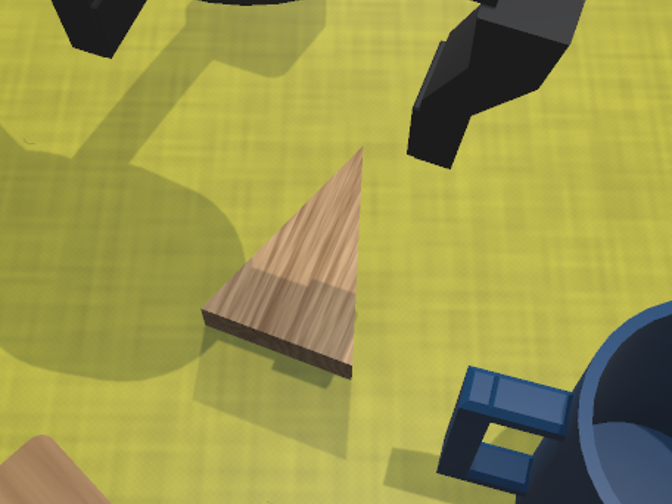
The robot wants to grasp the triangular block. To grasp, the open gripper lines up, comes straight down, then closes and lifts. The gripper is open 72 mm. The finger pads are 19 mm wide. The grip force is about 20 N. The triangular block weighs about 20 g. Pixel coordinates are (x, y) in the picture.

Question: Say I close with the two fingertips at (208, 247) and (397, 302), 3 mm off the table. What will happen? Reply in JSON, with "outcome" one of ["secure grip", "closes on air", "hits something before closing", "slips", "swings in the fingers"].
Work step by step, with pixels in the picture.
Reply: Way in: clear.
The fingers overlap it by 11 mm from their tips.
Width at the pads: 41 mm
Once gripped, the pads press on it about 20° from head-on.
Weight: about 20 g
Center of mass: (307, 277), 2 mm horizontally from the middle of where it's gripped
The pads can hold that.
Answer: {"outcome": "secure grip"}
